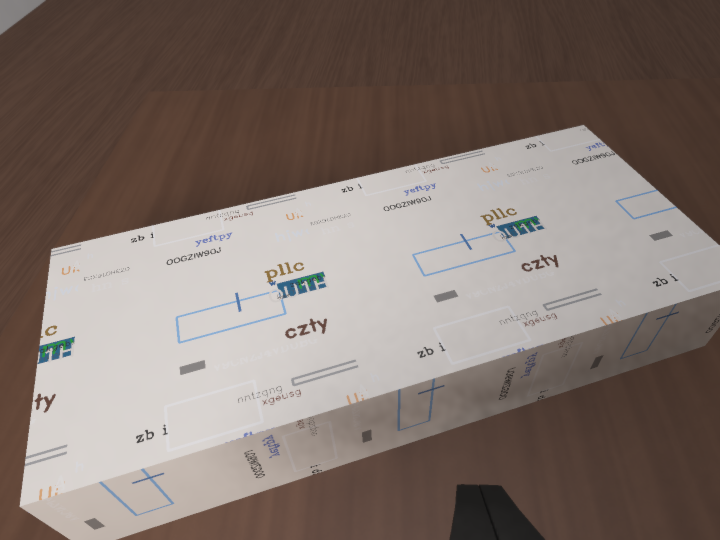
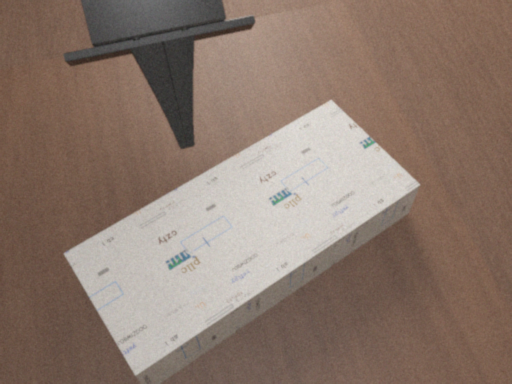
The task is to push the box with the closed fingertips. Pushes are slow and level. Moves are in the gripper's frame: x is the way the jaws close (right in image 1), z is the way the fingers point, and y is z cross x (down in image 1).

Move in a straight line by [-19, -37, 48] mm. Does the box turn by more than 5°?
No.
